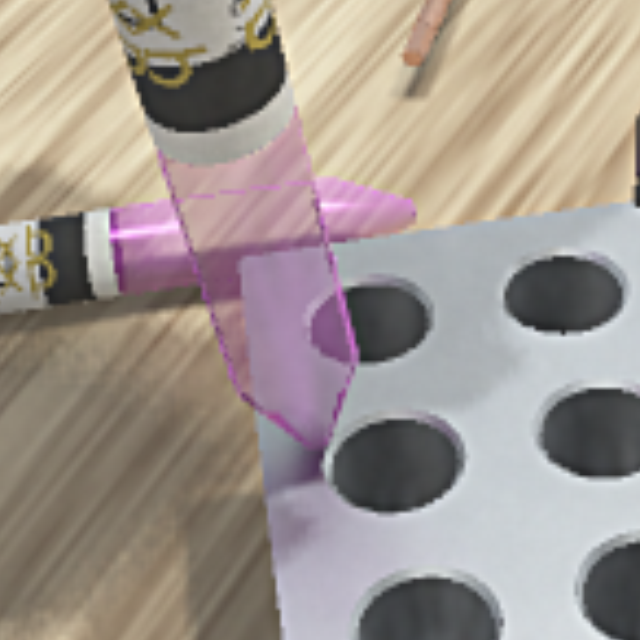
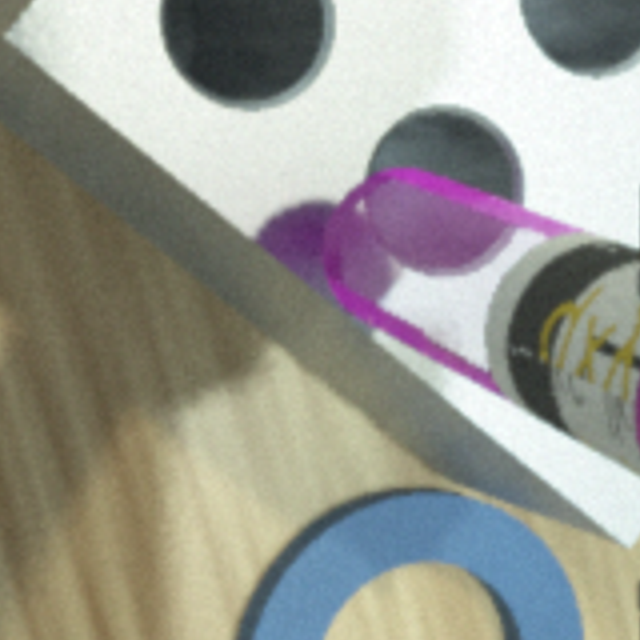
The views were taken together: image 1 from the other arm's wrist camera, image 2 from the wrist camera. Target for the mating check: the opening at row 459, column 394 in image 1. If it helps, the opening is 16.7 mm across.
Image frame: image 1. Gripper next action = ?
Tilt the held sample tube's tail end 5° right and 4° away from the camera, pivoting on its tip. Shift the held sample tube 9.7 mm right and 5.8 mm towards the camera. Then guide it straight in.
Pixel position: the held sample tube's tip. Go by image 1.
(316, 437)
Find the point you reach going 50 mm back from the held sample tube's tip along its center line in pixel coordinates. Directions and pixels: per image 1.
(233, 154)
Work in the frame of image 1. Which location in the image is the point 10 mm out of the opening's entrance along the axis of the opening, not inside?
(387, 404)
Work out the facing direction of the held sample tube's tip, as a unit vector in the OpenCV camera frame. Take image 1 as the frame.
[0.04, 0.55, 0.84]
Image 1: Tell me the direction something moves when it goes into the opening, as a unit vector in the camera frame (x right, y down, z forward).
[-0.03, 0.62, 0.78]
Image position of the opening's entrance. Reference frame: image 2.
(446, 191)
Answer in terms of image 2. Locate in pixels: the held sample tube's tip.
(351, 226)
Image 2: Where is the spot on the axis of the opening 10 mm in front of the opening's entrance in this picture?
(482, 193)
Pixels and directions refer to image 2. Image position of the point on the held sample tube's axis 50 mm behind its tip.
(545, 315)
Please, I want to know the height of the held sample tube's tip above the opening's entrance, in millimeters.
0.4 mm
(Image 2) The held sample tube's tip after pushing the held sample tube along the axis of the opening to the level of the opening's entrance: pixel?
(350, 226)
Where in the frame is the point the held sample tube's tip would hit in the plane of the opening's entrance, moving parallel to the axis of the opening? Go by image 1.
(316, 439)
